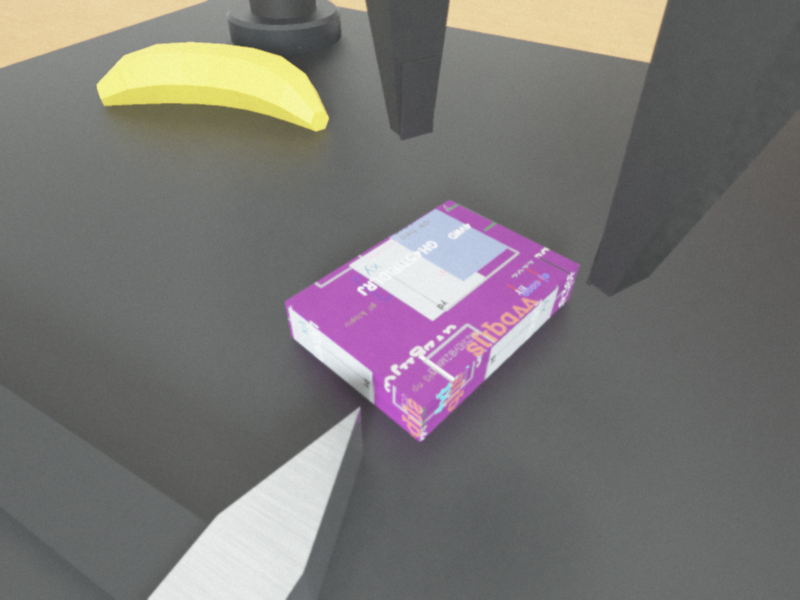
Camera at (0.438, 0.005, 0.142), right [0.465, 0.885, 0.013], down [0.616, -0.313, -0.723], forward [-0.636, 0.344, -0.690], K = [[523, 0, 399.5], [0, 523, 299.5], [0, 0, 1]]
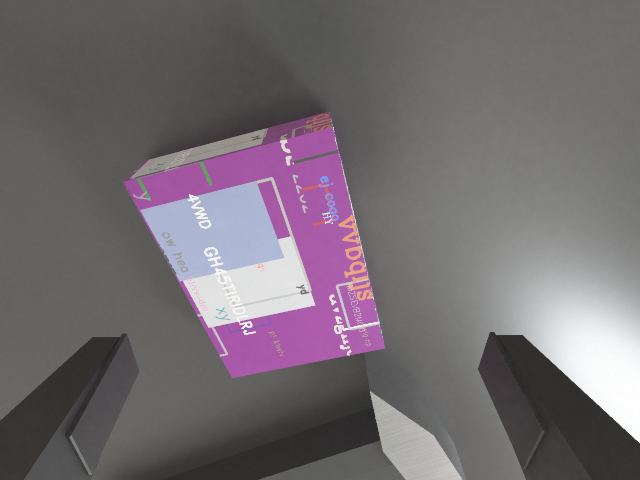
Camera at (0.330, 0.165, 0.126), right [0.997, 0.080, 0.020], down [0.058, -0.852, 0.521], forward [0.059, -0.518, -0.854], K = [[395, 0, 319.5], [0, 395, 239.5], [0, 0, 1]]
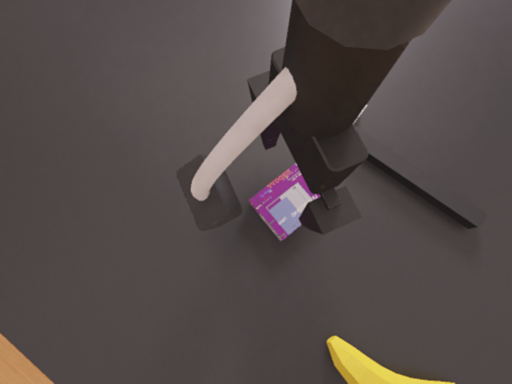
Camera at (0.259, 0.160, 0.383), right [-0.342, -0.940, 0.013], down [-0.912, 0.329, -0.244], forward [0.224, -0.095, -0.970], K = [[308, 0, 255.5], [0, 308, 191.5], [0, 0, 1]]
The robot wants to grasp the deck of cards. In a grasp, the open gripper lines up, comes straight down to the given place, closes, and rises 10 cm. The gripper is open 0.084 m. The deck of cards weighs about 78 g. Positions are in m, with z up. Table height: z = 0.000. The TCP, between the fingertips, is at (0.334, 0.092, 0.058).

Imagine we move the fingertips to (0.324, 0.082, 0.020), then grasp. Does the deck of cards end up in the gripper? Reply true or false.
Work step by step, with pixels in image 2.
Open fingertips: (150, 286) and (402, 286)
Their height above the table: 0.020 m
Way in: clear.
Between the pads: nothing. They close 0.003 m short of it.
Answer: false

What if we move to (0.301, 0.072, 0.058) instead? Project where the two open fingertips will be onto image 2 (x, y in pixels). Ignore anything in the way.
(14, 403) and (337, 400)

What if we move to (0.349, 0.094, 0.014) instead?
(229, 250) and (478, 251)

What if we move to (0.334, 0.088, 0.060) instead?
(133, 371) and (480, 368)

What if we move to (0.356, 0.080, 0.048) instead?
(235, 358) and (531, 356)

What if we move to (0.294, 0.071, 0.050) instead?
(8, 379) and (311, 376)
